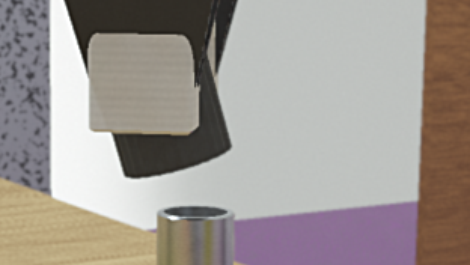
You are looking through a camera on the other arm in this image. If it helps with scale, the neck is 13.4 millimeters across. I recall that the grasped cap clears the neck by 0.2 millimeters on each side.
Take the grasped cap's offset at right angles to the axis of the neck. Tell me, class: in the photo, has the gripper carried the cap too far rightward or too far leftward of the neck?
It has carried it too far leftward.
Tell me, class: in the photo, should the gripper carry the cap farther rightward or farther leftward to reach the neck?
It should carry it farther rightward.
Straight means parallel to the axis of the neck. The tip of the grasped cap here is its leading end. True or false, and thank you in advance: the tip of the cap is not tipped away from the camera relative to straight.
False
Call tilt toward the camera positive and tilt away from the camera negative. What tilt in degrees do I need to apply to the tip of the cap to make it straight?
+3°
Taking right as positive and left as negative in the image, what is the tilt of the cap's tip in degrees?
16°
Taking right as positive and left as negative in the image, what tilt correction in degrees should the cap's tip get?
-16°
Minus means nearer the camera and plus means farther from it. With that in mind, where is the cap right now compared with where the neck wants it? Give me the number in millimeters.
-4.7 mm
